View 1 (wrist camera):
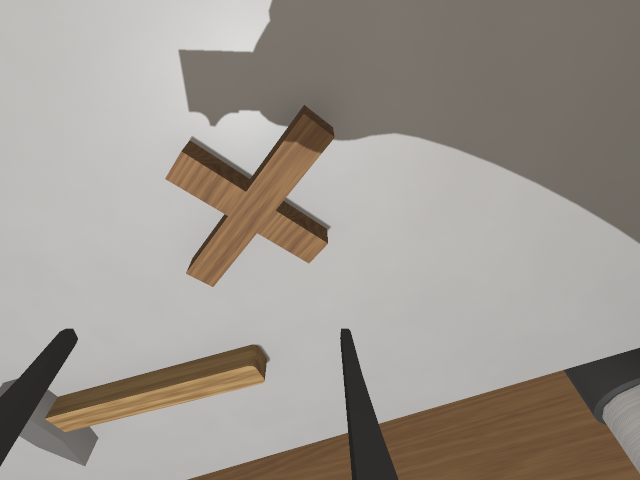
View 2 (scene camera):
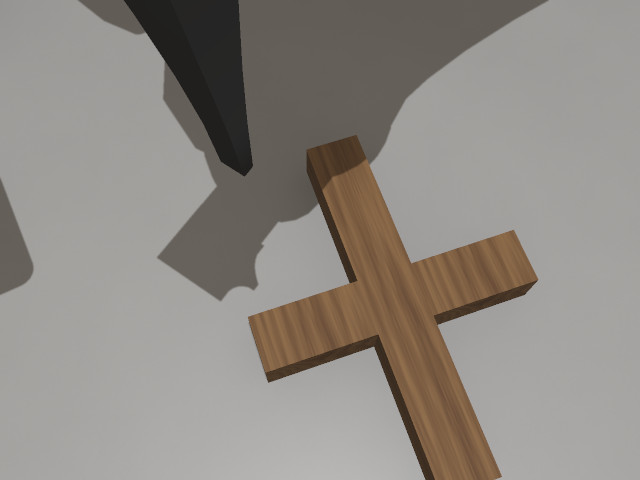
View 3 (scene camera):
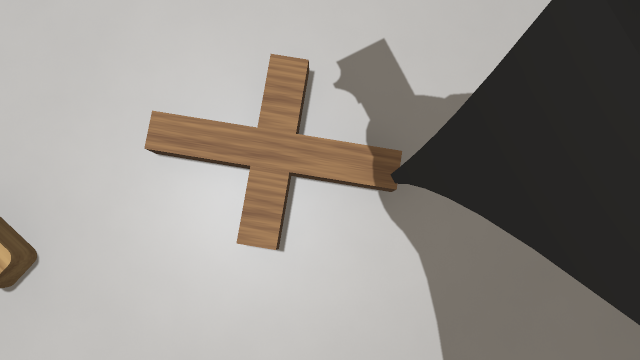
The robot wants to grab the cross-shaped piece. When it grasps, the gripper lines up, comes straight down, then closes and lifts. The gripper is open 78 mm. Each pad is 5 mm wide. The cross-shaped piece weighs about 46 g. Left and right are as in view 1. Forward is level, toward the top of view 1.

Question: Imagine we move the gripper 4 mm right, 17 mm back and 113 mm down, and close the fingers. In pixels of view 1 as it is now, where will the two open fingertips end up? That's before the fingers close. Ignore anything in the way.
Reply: (196, 200) and (332, 201)

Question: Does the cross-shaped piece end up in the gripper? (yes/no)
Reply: no
